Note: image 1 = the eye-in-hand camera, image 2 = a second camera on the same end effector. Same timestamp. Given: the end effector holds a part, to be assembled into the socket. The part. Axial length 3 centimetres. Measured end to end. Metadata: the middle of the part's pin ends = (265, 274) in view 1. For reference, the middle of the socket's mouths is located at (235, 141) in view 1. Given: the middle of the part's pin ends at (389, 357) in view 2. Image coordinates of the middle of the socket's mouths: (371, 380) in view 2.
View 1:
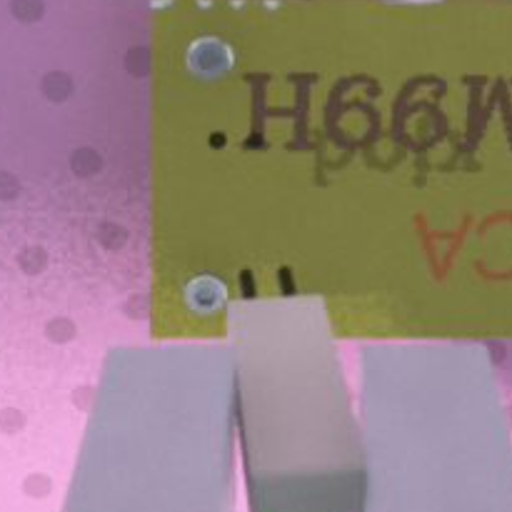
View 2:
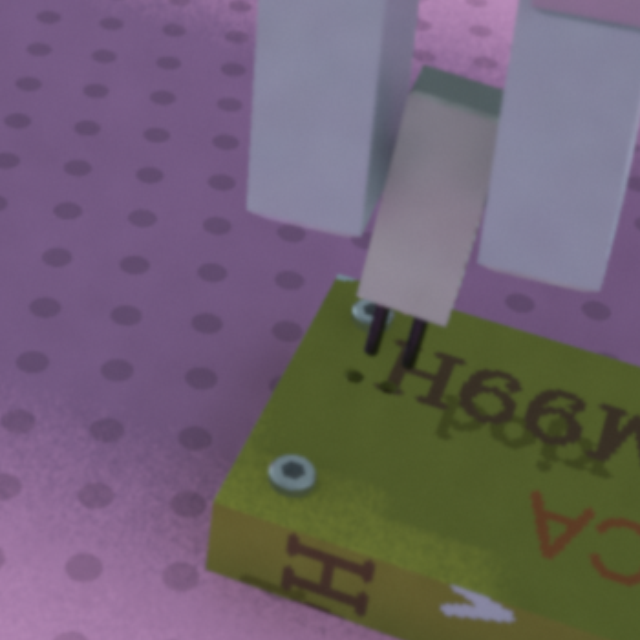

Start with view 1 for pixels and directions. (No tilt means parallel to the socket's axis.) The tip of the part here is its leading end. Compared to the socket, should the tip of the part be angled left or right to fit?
Right.
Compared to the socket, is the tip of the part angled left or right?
Left.
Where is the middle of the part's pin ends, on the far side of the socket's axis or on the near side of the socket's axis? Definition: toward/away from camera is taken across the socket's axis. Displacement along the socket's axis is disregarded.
far side
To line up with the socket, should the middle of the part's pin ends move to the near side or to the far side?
near side
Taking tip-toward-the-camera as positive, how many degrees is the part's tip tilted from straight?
2 degrees
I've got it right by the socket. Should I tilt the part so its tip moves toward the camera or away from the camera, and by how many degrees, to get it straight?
Tip away from the camera, 2°
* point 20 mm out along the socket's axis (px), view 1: (238, 236)
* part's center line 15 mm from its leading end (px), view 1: (284, 372)
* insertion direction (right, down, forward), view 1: [-0.07, -0.27, 0.96]
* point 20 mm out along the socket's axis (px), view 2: (401, 218)
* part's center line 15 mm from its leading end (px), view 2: (425, 231)
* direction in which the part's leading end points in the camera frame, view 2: [-0.15, 0.77, 0.62]
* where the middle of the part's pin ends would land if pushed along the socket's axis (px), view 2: (373, 444)
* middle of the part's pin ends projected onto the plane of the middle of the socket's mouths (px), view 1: (261, 220)
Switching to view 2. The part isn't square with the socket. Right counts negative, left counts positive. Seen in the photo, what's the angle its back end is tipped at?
-4°
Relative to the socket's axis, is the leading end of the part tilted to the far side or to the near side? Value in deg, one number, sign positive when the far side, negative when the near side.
3
